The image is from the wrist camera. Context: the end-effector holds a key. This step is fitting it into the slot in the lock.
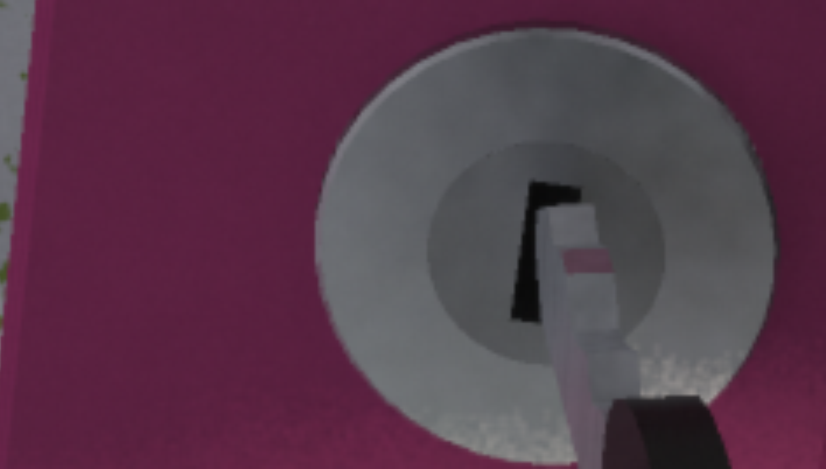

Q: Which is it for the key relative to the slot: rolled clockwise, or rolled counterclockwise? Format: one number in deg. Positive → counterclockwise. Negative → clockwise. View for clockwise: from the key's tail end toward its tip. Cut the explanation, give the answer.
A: 6.7
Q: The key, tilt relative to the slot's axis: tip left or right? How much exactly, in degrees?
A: left, 5.4°
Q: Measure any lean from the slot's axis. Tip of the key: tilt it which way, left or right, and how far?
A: 5.4° to the right
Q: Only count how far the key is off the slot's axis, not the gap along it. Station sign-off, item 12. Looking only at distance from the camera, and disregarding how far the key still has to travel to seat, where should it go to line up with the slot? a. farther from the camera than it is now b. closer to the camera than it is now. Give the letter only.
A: a
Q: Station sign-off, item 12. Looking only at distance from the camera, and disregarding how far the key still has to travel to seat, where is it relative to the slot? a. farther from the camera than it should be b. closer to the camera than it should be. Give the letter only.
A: b
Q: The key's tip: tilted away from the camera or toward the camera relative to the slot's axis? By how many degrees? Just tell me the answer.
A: toward, 16.9°
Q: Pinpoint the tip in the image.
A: x=558, y=227
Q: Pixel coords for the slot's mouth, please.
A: x=545, y=253
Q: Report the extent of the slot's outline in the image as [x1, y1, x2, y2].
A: [509, 180, 581, 326]
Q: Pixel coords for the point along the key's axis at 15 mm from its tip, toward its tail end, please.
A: x=606, y=405
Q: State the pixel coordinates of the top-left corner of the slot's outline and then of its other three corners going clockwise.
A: x=529, y=180, x=581, y=187, x=561, y=326, x=509, y=319
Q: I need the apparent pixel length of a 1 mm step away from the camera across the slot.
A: 15.2
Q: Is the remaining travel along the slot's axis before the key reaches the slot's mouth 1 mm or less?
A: yes
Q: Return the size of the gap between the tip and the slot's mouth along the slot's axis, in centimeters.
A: 0.07 cm
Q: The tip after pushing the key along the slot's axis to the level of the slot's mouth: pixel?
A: x=557, y=222
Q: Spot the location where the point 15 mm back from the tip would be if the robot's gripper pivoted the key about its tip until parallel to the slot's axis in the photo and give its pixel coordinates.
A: x=573, y=340
